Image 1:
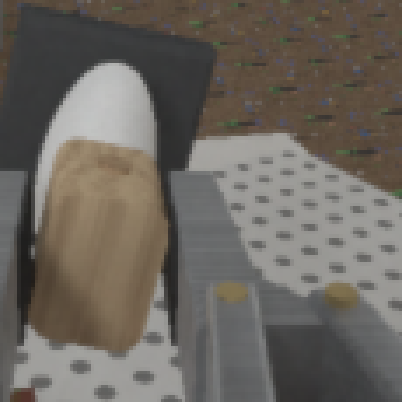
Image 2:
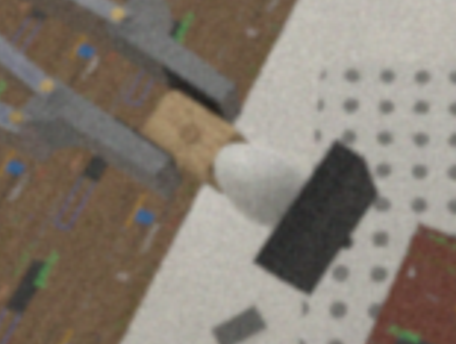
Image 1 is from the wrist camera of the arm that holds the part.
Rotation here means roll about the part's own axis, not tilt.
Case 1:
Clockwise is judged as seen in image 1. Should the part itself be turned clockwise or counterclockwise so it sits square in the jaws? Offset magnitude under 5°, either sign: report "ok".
Counterclockwise
